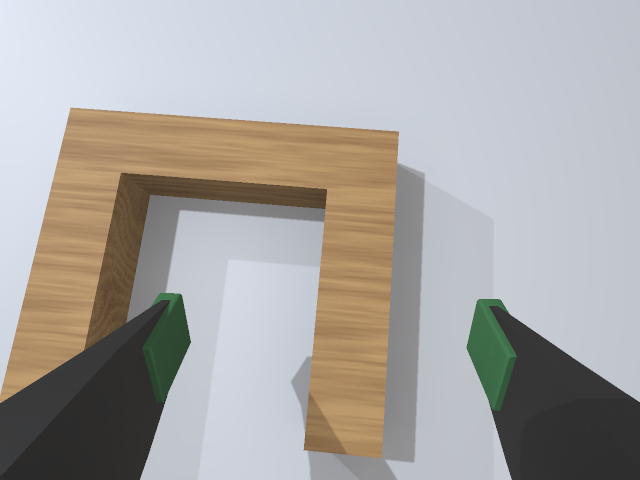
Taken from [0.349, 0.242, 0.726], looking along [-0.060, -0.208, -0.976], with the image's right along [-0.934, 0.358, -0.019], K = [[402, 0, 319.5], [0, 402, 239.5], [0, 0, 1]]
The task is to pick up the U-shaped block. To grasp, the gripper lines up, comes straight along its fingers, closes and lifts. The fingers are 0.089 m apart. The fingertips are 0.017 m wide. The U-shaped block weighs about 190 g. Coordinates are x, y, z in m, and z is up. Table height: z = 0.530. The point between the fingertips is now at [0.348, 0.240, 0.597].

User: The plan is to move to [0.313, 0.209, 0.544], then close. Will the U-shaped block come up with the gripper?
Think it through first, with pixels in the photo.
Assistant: Open fingertips: [278, 229] and [470, 232]
Their height above the table: 0.014 m
Way in: clear.
The fingers overlap it by 0.029 m from their tips.
Width at the pads: 0.031 m
Once gripped, the pads press on it head-on.
Weight: about 190 g
Center of mass: [224, 241]
The pads can hold that.
Answer: Yes

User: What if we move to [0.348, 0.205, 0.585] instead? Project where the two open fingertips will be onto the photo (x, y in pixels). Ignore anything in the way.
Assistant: [170, 228] and [417, 231]

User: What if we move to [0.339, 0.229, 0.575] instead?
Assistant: [222, 283] and [461, 287]

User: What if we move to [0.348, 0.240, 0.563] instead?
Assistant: [216, 320] and [440, 325]

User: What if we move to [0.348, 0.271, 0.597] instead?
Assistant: [217, 416] and [516, 424]

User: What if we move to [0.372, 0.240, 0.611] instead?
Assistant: [90, 348] and [409, 355]

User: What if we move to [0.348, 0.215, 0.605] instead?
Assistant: [156, 239] and [444, 243]

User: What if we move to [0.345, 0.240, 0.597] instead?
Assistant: [198, 314] and [482, 319]
